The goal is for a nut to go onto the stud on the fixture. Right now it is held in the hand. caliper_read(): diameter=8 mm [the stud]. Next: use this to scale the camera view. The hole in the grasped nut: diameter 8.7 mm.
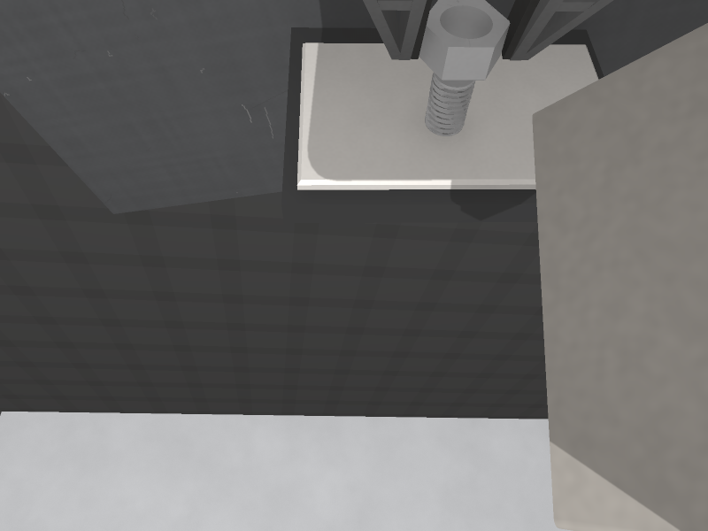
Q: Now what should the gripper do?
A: It's lined up and straight, so slide it straight on.
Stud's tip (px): [454, 73]
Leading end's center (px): [458, 56]
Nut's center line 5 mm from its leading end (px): [464, 31]
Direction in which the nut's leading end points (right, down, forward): [-0.03, 0.52, 0.86]
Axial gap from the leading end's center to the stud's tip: 3.7 mm
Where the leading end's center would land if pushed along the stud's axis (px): [454, 73]
